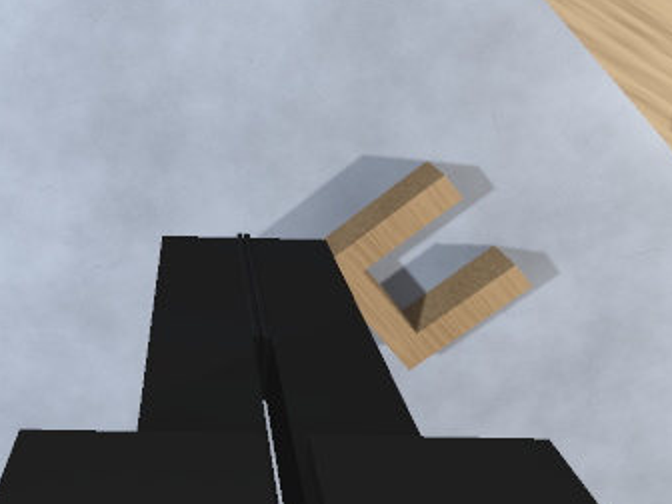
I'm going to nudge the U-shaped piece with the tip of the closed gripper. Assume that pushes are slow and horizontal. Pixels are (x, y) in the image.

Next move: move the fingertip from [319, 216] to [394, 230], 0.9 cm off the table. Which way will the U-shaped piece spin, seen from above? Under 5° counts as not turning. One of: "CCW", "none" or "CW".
CW

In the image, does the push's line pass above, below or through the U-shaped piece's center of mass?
Above it

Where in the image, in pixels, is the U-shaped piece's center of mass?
[406, 275]

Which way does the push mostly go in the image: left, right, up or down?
right
